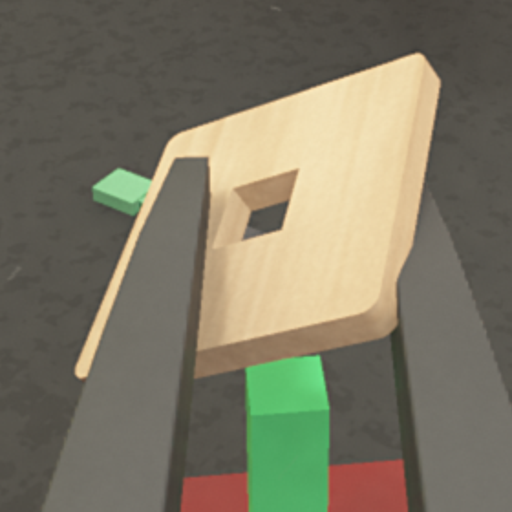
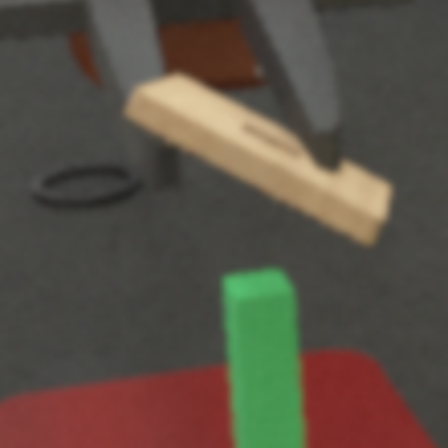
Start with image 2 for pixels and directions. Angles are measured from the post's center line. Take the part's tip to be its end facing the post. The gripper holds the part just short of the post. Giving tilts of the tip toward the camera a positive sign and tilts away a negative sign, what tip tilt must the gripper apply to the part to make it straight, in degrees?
-8.4°
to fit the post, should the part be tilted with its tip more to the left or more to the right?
right
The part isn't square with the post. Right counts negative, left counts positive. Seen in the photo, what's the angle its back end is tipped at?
-30.8°
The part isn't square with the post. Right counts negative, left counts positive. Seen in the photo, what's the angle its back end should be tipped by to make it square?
30.8°
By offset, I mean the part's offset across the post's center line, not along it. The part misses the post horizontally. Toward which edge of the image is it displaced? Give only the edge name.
right
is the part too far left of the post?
no
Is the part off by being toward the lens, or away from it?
Toward the lens, 3.0 mm.
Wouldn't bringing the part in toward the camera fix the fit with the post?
No
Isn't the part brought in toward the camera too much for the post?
Yes
